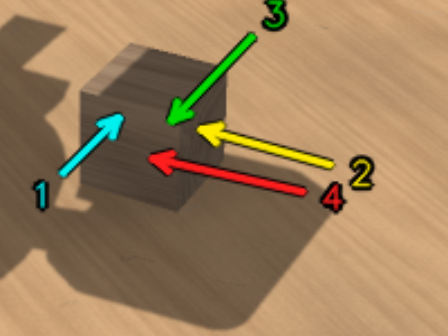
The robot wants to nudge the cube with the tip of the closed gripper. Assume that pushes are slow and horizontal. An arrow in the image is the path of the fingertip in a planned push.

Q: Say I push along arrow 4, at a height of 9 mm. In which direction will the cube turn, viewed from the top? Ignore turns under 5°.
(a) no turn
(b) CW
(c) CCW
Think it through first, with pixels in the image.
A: The push goes from (303, 191) to (153, 158).
In the image, it goes mostly left.
The center of mass is at (153, 125). Projected to the push's height, it's at (153, 137).
The push's line passes below the center of mass.
Pushing left, below the center of mass, turns it clockwise.
Answer: b
